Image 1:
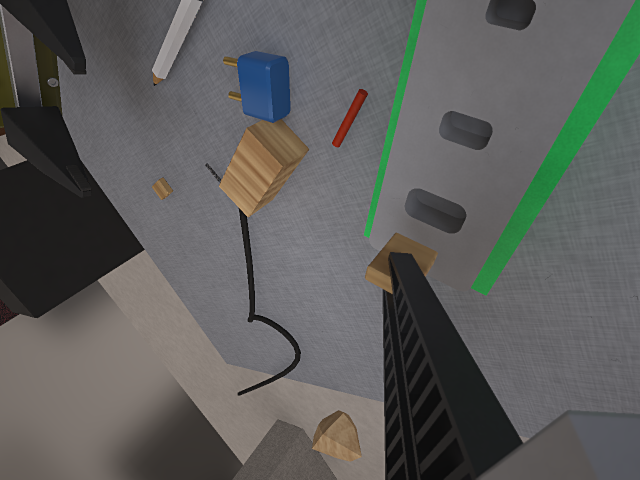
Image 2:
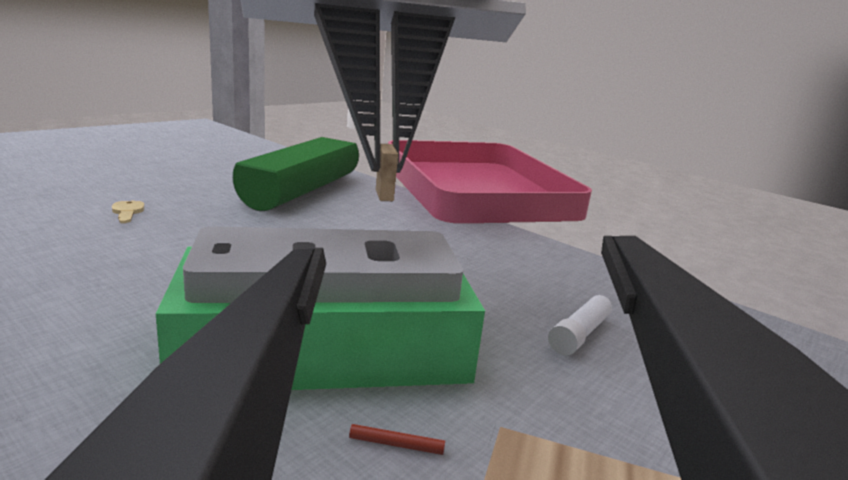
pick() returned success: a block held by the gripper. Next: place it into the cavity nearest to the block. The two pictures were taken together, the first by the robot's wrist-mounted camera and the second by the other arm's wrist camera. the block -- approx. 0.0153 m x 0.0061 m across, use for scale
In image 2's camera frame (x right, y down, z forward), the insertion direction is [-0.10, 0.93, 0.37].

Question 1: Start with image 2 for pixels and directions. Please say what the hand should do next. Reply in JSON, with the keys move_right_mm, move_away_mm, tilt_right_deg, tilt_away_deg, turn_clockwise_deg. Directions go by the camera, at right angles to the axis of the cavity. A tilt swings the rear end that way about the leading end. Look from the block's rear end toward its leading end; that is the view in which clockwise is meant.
{"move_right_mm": 0.5, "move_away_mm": -2.0, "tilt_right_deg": 0, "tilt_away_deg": 0, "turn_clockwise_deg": 0}
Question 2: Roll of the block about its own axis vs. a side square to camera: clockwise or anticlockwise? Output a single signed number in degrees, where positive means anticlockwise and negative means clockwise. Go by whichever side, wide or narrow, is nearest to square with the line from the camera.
9
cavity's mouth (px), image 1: (434, 211)
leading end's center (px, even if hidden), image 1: (414, 247)
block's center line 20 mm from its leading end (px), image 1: (388, 284)
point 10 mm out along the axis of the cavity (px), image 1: (424, 224)
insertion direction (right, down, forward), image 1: [0.56, -0.53, 0.64]
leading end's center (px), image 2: (384, 196)
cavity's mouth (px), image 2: (381, 250)
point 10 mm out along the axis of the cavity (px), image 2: (383, 228)
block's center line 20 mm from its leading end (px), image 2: (388, 148)
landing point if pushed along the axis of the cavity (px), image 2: (380, 248)
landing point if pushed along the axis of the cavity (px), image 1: (439, 212)
